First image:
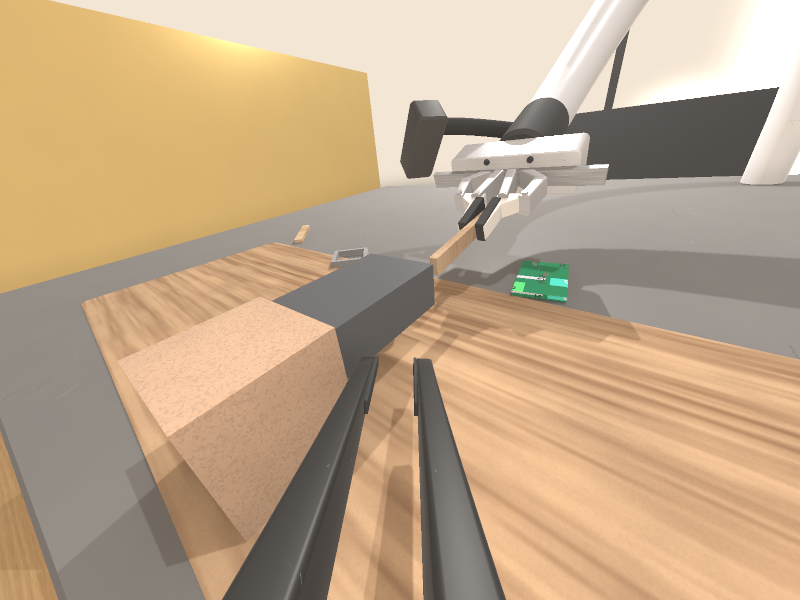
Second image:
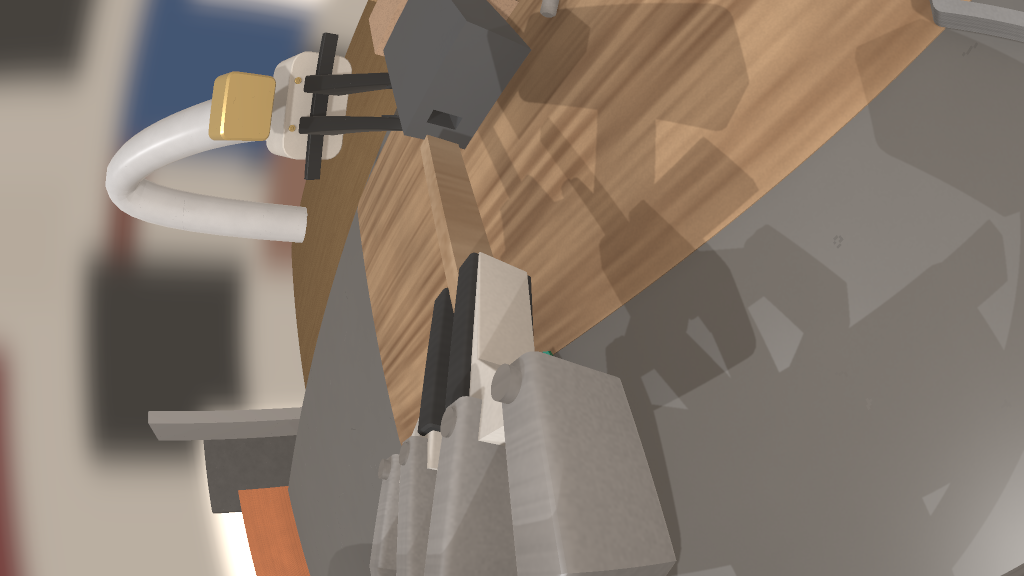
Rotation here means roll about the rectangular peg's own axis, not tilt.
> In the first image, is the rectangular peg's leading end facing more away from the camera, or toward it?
Toward
